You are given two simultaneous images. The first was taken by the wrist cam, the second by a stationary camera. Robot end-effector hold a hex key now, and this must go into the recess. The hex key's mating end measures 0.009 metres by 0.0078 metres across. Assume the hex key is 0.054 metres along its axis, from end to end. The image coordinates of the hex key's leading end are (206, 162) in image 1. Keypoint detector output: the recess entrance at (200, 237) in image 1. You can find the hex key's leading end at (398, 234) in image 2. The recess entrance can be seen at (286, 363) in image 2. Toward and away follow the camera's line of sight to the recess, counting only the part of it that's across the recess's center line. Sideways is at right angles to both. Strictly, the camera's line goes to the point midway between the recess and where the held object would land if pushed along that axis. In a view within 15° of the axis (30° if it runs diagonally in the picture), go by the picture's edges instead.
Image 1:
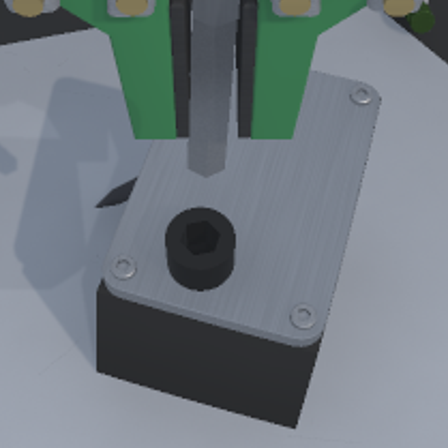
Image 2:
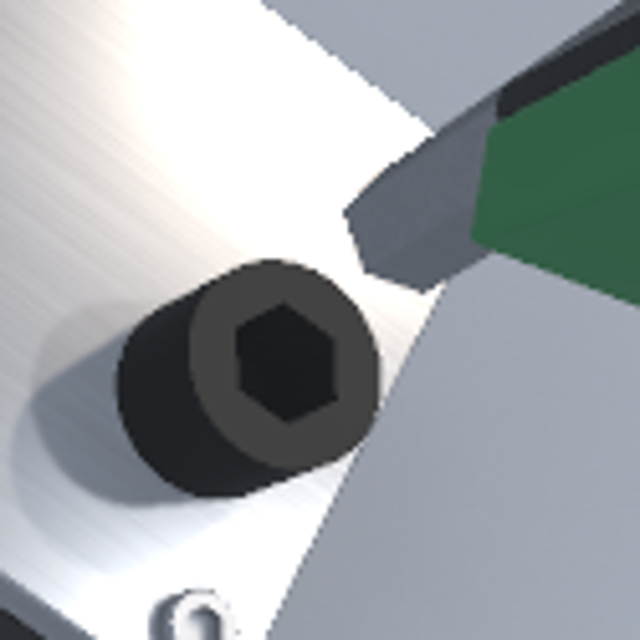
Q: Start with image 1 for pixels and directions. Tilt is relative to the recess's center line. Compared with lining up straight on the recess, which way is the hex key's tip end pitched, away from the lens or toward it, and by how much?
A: Toward the lens, 3°
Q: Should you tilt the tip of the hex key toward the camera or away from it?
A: away
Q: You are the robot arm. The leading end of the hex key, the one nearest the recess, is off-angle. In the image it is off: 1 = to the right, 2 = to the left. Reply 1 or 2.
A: 2
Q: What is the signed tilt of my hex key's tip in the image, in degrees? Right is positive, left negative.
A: -2°
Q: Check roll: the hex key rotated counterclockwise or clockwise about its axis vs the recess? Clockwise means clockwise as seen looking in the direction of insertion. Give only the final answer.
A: counterclockwise
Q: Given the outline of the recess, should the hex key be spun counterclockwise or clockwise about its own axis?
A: clockwise
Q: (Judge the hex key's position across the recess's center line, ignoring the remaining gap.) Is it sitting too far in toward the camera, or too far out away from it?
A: Too far out away from it
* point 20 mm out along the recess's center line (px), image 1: (199, 193)
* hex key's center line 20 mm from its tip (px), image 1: (209, 101)
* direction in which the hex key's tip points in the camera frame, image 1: [-0.03, 0.63, 0.77]
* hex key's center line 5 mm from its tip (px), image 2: (436, 209)
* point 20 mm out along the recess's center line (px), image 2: (436, 295)
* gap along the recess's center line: 23.6 mm
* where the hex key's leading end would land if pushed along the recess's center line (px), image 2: (224, 321)
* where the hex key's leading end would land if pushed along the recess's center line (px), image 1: (206, 216)
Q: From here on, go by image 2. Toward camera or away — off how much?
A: 3.2 mm toward the camera.
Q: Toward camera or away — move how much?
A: 3.2 mm away from the camera.
